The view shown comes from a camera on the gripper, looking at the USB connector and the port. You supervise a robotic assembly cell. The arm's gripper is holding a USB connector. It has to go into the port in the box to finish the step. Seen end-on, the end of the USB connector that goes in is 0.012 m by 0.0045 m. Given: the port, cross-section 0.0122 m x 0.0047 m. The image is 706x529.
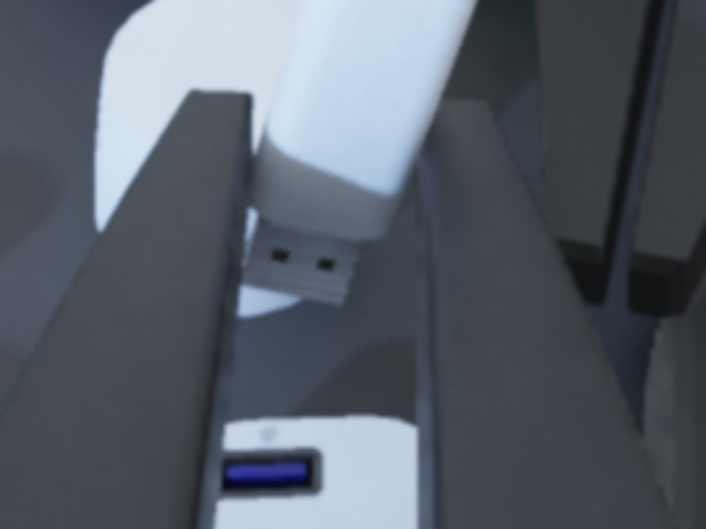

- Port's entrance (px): (266, 473)
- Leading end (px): (291, 283)
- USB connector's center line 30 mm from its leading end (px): (361, 76)
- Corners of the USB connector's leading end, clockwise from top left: (241, 259), (341, 279), (341, 306), (238, 287)
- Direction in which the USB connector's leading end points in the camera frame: [-0.30, 0.85, 0.43]
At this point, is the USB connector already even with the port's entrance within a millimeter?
No
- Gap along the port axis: 32.4 mm
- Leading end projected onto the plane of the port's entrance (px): (284, 440)
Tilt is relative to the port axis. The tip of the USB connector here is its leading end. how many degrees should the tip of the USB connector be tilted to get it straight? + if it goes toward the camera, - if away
-9°
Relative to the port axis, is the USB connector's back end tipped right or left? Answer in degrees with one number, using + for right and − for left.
13
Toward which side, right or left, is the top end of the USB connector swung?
right
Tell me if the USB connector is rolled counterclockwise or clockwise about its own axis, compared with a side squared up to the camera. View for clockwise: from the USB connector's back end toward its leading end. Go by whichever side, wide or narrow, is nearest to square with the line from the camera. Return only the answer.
Counterclockwise
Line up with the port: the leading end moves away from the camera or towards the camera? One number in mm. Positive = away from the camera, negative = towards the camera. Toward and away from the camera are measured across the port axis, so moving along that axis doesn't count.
-4.5
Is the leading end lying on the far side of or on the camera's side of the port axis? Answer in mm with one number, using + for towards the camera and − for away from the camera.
-4.5
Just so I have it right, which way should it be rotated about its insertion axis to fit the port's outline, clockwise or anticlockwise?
Anticlockwise
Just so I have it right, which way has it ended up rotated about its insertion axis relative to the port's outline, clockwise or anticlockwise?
Clockwise
